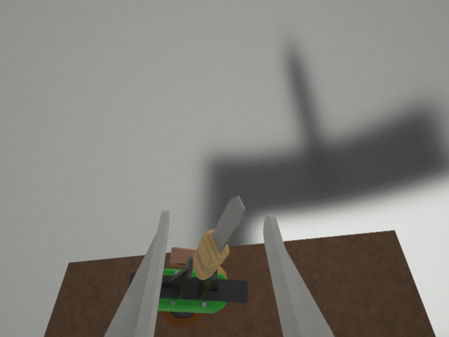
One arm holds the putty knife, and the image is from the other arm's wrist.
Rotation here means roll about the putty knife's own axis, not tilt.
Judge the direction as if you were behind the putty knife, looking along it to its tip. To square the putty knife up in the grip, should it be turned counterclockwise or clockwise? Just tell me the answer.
counterclockwise

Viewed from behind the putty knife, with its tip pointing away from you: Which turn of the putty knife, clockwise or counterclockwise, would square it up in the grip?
counterclockwise

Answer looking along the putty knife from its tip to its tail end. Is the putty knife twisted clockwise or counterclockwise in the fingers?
counterclockwise
